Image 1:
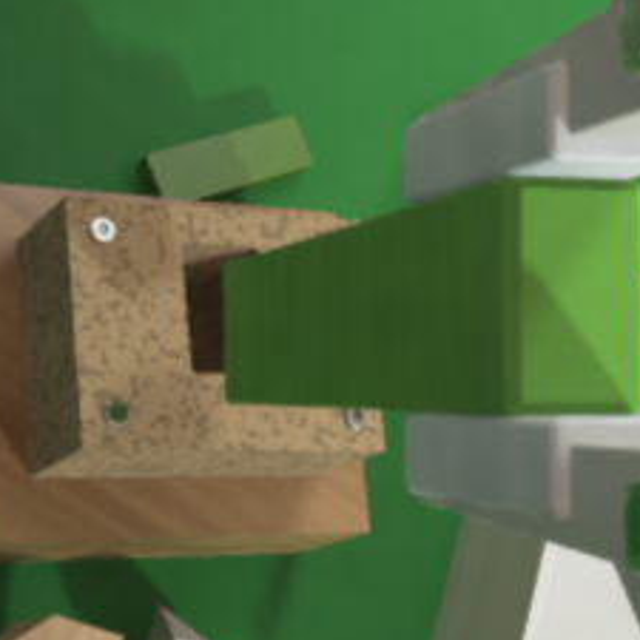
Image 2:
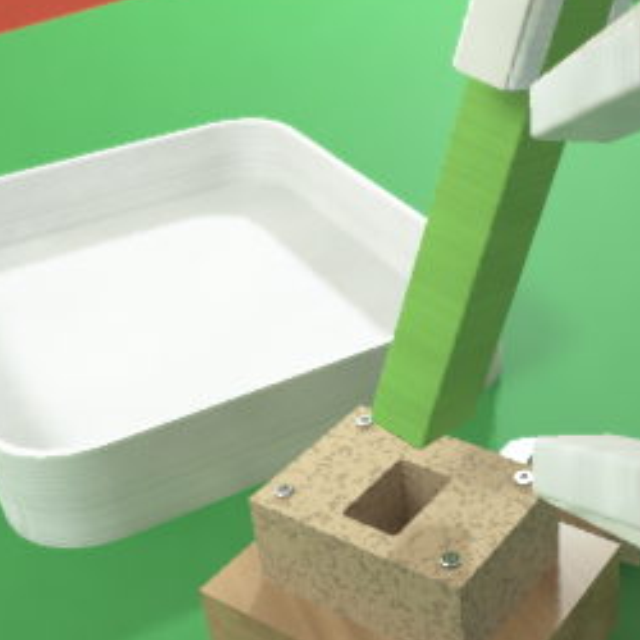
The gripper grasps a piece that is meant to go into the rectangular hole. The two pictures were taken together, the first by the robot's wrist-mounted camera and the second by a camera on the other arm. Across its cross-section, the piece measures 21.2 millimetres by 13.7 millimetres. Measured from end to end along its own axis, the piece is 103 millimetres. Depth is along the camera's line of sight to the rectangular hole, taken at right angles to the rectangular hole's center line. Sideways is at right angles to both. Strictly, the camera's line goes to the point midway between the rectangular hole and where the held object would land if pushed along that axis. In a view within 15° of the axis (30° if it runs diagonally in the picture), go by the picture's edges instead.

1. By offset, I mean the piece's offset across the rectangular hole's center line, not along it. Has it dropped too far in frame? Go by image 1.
Yes

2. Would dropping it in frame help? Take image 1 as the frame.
No

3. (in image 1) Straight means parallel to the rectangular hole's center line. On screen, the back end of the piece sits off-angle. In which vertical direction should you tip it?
Up

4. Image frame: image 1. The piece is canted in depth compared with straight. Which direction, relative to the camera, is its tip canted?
Away from the camera

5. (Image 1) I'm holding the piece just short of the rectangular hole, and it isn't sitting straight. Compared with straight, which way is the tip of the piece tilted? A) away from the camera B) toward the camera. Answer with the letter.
A

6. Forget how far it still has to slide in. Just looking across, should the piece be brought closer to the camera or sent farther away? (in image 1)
farther away
